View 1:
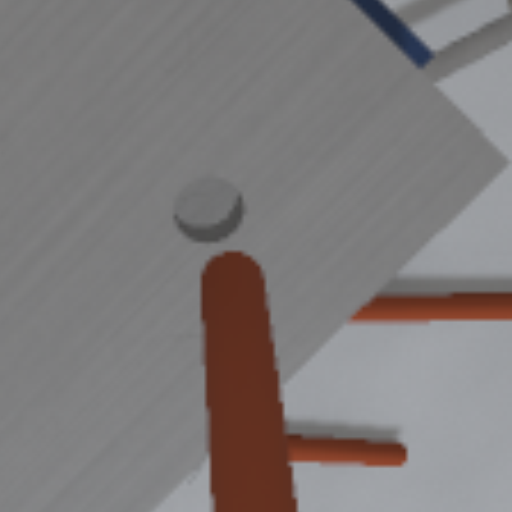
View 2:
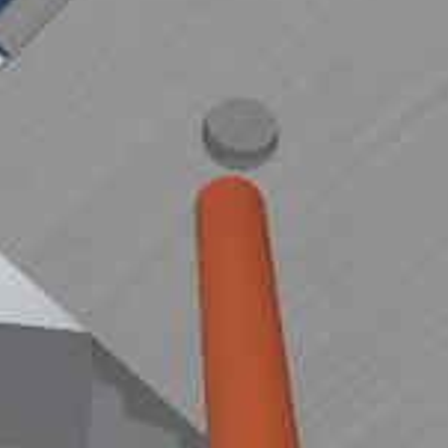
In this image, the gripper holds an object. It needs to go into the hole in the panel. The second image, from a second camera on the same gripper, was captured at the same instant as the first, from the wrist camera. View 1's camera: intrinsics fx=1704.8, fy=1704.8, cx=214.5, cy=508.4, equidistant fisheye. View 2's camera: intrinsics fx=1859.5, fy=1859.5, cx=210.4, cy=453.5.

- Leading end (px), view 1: (232, 281)
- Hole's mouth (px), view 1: (208, 210)
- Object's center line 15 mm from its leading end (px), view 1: (241, 379)
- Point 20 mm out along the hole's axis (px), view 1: (248, 313)
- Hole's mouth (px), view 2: (240, 134)
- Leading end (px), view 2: (229, 209)
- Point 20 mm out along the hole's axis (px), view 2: (220, 260)
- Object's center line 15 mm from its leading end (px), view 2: (240, 317)
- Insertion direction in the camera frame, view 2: [0.07, -0.50, 0.87]
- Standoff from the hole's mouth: 13.5 mm
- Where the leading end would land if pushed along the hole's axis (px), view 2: (242, 129)
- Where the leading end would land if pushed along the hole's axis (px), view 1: (207, 215)
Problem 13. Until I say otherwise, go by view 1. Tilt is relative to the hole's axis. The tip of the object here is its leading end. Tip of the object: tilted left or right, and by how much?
Right by 5°
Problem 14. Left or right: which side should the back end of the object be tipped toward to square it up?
Right
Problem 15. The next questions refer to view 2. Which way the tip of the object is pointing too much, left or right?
It points too much to the left.
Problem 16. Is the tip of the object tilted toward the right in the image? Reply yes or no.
no
